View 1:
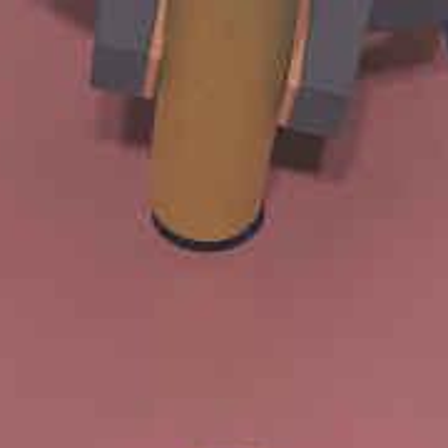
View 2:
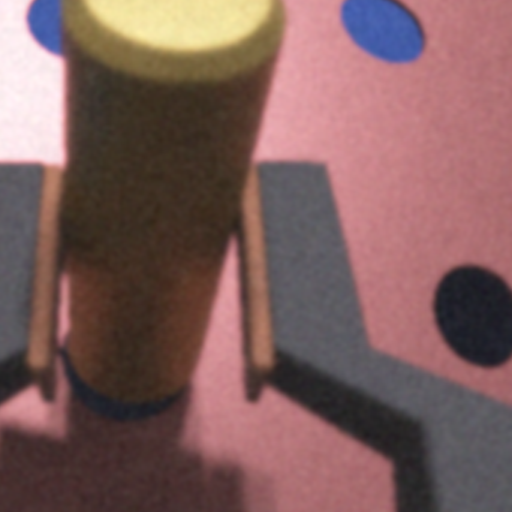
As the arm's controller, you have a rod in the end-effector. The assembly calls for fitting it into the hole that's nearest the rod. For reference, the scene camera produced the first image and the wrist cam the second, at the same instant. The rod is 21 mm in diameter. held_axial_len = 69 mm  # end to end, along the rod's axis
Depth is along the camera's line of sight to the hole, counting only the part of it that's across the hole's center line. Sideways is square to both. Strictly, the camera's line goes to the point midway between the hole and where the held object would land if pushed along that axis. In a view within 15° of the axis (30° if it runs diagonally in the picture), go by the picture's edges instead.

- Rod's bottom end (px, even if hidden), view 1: (203, 200)
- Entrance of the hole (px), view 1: (208, 211)
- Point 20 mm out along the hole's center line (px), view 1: (207, 127)
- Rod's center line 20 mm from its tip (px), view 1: (214, 131)
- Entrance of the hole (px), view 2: (126, 357)
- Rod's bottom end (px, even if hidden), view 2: (134, 346)
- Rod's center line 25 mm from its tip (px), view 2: (145, 258)
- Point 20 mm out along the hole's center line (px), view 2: (150, 316)
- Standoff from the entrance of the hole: 3.4 mm
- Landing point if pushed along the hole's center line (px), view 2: (131, 352)
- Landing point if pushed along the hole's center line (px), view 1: (204, 214)
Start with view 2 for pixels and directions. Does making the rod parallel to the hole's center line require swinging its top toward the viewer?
Yes
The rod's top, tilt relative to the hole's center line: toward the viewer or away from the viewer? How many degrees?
6° away
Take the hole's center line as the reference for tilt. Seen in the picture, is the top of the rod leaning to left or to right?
left
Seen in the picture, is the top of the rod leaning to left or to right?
left
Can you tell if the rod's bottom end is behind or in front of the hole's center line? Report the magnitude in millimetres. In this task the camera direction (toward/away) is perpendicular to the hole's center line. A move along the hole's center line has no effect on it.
1.1 mm behind
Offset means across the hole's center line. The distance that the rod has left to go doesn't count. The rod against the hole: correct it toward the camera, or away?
toward the camera
